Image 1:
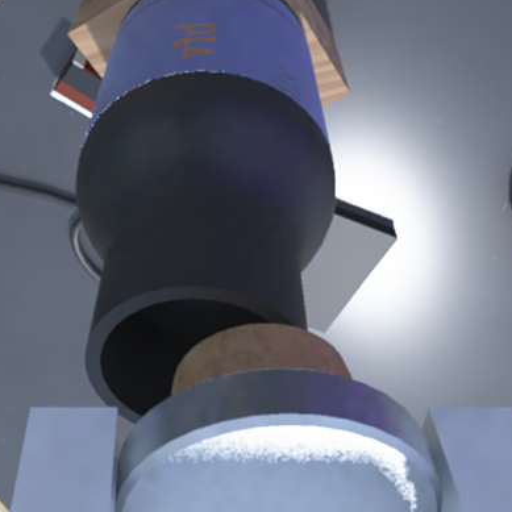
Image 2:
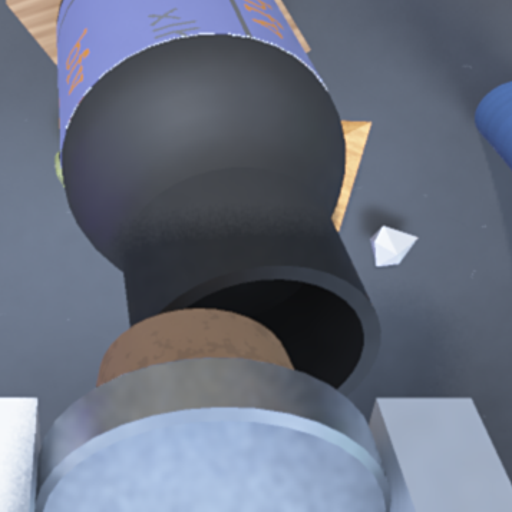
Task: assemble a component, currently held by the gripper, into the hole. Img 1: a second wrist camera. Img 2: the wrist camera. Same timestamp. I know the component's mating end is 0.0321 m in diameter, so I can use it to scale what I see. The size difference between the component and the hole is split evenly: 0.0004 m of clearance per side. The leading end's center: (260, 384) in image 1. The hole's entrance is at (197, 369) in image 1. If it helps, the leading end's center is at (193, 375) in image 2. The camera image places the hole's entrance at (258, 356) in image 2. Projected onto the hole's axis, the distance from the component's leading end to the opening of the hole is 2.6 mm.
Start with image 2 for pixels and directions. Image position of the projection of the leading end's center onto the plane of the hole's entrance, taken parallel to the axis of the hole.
(190, 361)

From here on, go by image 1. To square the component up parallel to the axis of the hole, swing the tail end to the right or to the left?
Left

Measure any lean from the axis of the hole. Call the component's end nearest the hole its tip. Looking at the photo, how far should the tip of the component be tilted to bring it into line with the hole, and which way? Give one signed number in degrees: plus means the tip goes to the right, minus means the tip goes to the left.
4°

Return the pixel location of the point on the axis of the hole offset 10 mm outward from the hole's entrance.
(195, 421)

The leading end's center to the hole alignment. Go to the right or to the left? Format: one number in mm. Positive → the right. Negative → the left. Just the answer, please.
-10

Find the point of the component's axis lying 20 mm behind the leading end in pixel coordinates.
(275, 503)

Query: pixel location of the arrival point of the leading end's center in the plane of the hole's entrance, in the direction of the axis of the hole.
(260, 371)

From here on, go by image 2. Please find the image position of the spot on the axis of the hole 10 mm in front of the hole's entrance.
(274, 413)
